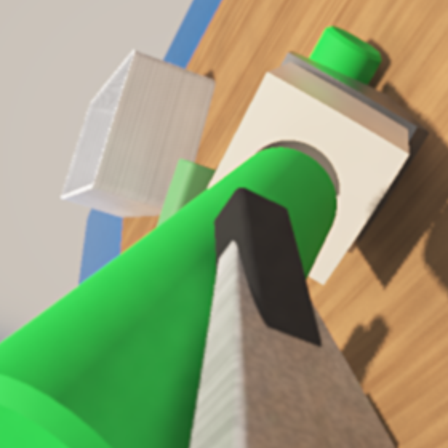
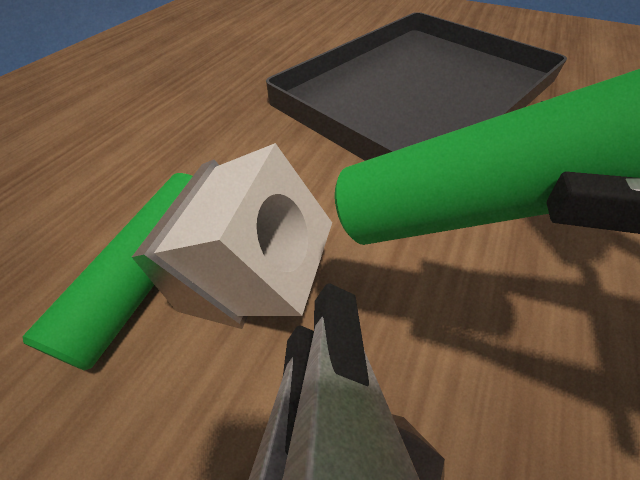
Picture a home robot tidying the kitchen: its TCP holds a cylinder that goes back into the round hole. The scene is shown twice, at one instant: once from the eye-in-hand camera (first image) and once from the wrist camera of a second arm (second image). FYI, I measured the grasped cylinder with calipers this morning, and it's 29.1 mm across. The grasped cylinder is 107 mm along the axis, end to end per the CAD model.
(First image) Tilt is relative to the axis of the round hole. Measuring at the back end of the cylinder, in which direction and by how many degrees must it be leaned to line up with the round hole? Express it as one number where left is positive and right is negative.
-2°
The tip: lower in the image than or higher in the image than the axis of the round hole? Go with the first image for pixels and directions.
Higher
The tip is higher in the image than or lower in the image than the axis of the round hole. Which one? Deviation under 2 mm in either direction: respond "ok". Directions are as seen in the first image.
Higher
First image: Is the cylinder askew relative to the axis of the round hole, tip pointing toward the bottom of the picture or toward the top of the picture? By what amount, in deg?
Down, 1°
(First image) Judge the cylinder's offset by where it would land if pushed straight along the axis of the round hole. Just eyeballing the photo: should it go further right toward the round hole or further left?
It should go further left.
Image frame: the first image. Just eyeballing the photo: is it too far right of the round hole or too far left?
It's too far right.
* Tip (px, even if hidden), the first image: (284, 199)
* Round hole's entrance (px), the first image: (290, 188)
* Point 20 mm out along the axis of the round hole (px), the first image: (276, 209)
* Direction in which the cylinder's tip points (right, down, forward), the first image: [0.39, -0.23, 0.89]
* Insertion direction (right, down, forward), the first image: [0.36, -0.25, 0.90]
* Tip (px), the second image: (353, 206)
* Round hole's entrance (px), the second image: (284, 232)
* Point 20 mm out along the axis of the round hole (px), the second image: (326, 225)
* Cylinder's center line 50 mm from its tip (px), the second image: (506, 168)
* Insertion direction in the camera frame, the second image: [-0.83, 0.13, 0.54]
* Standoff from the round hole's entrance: 29.3 mm
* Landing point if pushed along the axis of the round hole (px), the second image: (291, 220)
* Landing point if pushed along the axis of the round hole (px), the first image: (303, 170)
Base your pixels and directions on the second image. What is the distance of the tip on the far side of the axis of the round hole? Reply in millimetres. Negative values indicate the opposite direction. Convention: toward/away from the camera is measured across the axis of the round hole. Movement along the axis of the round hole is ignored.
6.1
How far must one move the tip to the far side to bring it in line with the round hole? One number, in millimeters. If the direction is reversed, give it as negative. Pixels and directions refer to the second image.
-6.1
